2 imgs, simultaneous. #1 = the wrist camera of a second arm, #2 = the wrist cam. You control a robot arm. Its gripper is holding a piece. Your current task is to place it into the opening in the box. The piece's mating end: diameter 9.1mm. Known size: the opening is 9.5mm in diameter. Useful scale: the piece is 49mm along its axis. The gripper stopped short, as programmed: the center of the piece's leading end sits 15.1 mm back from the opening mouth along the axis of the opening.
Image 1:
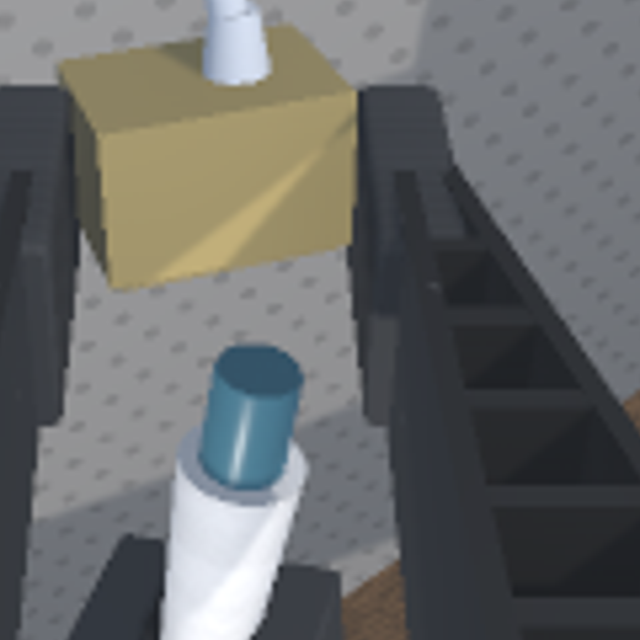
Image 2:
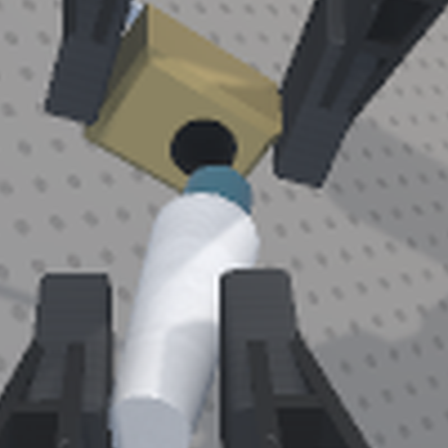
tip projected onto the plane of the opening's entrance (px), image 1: [254, 237]
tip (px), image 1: [259, 369]
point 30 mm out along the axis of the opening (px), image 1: [253, 478]
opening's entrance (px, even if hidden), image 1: [242, 229]
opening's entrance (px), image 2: [203, 149]

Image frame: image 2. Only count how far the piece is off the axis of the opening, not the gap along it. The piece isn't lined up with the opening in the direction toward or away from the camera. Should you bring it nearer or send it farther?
Farther

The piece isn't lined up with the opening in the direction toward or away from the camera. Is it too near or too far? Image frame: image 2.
Too near

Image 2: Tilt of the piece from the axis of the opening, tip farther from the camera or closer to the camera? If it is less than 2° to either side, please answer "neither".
neither

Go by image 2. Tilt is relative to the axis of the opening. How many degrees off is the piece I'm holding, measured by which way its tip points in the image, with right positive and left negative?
11°

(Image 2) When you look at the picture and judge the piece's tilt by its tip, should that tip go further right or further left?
The tip should go further left.
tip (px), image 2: [219, 194]
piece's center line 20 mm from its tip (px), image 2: [194, 276]

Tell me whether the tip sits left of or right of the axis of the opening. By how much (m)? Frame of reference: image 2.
0.002 m right
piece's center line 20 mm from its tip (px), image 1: [230, 519]
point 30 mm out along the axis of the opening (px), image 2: [212, 263]
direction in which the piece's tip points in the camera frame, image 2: [0.17, -0.56, 0.81]
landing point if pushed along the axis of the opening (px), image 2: [214, 141]

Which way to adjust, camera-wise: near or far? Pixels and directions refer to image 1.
Far.

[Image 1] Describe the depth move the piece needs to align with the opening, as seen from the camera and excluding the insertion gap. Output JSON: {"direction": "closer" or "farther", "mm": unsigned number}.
{"direction": "farther", "mm": 2}
